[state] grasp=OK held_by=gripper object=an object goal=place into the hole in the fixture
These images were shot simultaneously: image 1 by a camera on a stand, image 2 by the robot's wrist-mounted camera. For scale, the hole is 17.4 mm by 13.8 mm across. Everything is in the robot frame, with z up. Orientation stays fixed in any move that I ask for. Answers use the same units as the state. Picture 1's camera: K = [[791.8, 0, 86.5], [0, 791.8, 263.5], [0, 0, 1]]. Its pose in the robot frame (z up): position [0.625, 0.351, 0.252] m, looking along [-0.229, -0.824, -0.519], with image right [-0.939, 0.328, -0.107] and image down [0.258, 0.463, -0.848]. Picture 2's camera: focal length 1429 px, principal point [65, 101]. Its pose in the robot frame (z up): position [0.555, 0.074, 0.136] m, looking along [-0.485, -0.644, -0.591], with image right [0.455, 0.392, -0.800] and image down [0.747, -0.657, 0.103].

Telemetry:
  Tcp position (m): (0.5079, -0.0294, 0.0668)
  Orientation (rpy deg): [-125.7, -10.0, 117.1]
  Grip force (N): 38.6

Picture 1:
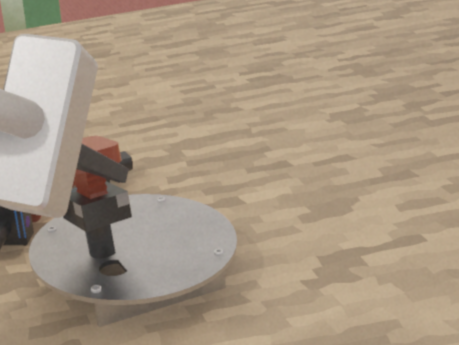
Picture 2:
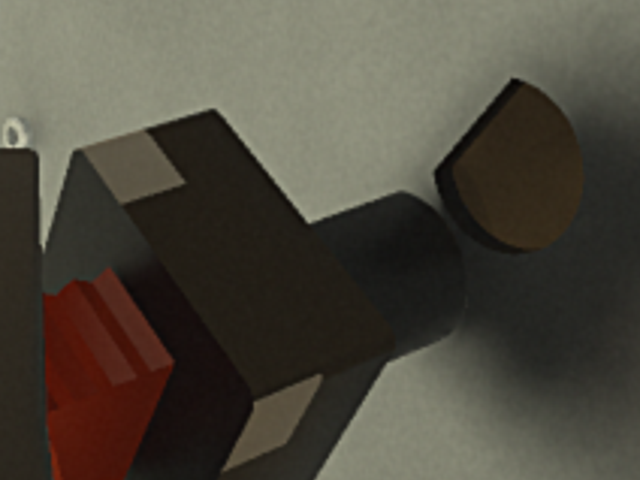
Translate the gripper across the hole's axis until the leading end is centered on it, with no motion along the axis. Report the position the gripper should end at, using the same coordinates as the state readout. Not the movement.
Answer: (0.5074, -0.0145, 0.0668)
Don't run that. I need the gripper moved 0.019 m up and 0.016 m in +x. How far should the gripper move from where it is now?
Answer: (0.0160, 0.0000, 0.0190)
